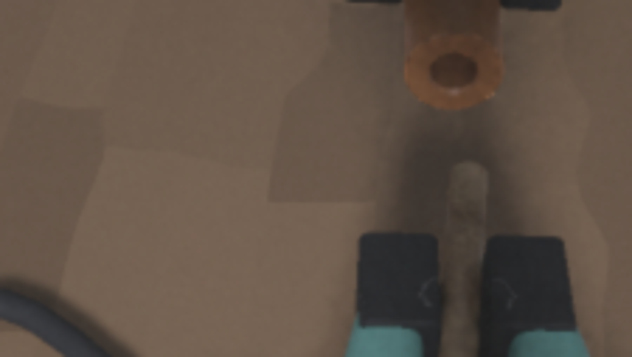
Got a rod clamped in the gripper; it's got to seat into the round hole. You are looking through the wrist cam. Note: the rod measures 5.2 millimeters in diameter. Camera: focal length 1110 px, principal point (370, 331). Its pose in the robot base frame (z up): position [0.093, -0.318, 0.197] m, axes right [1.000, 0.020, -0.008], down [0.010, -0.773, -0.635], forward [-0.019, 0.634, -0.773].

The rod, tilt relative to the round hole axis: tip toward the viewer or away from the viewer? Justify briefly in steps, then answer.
Tip at (468, 173)
30 mm back along its center line: (456, 355)
If it were straight, that would be at (477, 348)
The difference has a component of 7.1 px away from the viewer
At about 4.67 px/mm, that's 7.1 / 4.67 = 1.5 mm
Its rear end leans asin(1.5 / 30) = 3° that way, so its tip points toward the viewer
=> toward
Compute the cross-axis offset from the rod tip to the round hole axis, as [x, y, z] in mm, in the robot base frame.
[-1.6, -0.1, 1.0]
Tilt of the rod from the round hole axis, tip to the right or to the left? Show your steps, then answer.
Tip at (468, 173)
30 mm back along its center line: (456, 355)
If it were straight, that would be at (477, 348)
The difference has a component of 20.5 px to the left
At about 8.1 px/mm, that's 20.5 / 8.1 = 2.5 mm
Its rear end leans asin(2.5 / 30) = 5° that way, so its tip points to the right
=> right
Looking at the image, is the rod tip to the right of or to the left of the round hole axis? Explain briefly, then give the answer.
Tip at (468, 173), round hole at (454, 73)
Gap along the axis ≈ 19.5 mm
Pushed straight in, it lands at (464, 79)
Its miss has a component of 10.2 px to the right
Scale that way ≈ 6.72 px/mm
Offset = 10.2 / 6.72 = 1.5 mm
=> right
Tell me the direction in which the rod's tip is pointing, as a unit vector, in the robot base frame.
[0.08, 0.99, 0.11]
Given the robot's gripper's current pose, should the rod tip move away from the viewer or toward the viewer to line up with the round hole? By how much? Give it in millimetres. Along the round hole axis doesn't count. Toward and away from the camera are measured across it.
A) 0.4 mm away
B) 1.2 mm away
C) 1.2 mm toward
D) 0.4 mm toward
C
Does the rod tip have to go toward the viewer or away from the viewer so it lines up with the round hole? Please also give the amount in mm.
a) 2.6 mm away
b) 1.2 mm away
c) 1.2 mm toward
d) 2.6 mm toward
c
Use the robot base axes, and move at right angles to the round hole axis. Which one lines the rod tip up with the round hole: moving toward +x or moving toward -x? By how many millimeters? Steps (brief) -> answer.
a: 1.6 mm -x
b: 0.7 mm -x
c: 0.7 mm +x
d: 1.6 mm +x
Move to the right ≈ -1.5 mm, along [1.00, 0.00, 0.09]
Move away from the viewer ≈ -1.2 mm, along [0.09, 0.05, -0.99]
x: -1.5 × 1.0 + -1.2 × 0.09 = -1.6 mm
=> a
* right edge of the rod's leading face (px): (487, 173)
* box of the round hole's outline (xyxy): [430, 55, 477, 91]
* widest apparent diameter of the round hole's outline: 47 px
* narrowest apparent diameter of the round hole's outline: 36 px
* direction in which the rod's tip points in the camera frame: [0.10, -0.83, 0.54]
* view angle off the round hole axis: 41°
